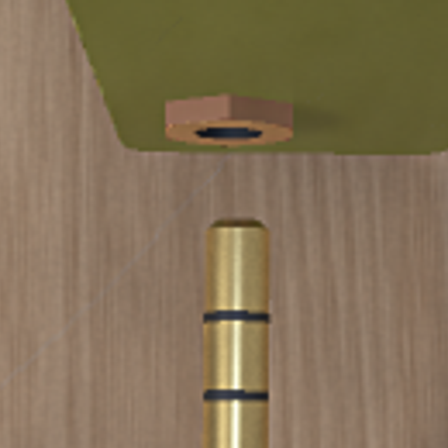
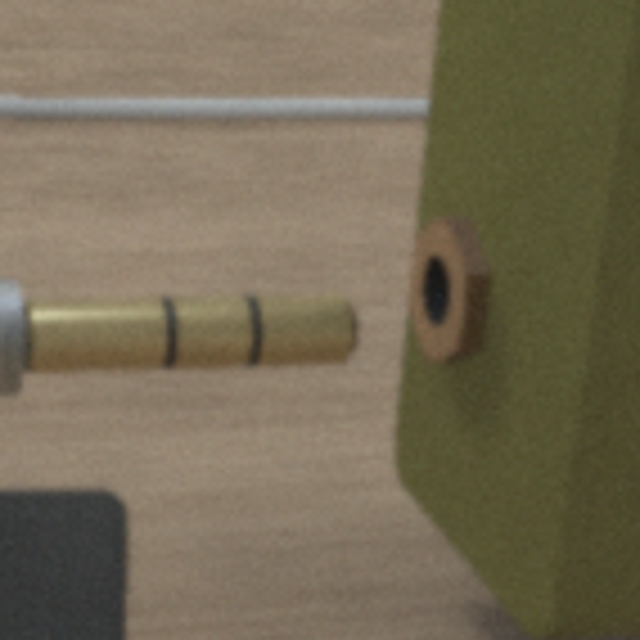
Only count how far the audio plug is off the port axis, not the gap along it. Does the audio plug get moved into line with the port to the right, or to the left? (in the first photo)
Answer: left
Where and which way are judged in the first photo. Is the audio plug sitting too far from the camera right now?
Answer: Yes
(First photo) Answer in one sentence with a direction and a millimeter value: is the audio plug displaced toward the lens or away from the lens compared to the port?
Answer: It is displaced 3 mm away from the lens.
